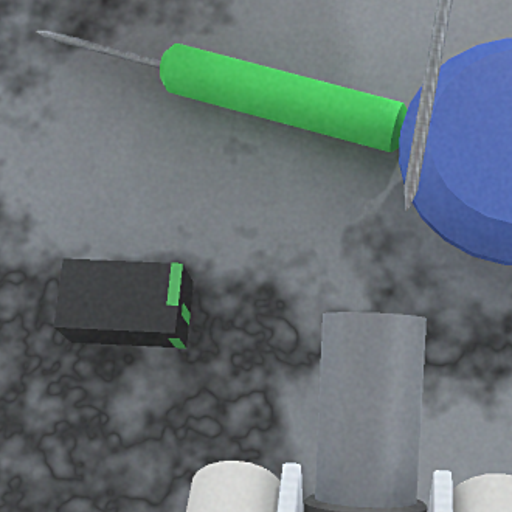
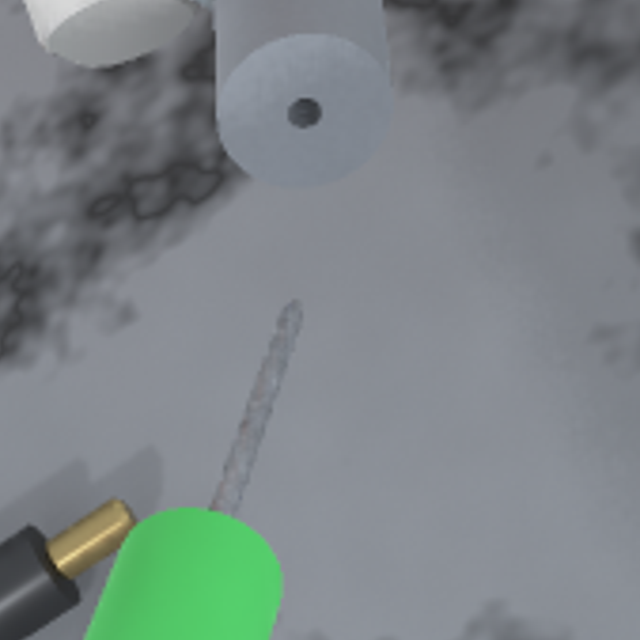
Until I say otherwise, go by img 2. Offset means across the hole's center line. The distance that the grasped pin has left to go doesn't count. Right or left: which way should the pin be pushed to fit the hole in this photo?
It should be pushed to the right.

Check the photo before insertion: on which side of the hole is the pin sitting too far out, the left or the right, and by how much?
The left, 1.3 mm

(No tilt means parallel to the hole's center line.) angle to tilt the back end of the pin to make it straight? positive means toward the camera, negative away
-9°

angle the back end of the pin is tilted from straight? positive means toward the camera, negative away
+9°

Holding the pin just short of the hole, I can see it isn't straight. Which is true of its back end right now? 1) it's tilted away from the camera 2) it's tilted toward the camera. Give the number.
2

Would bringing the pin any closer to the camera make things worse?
No

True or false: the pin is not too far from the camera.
False

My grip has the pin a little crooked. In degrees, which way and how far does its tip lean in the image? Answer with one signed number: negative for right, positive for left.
-12°

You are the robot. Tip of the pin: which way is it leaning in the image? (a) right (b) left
a

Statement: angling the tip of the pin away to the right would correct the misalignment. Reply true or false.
false
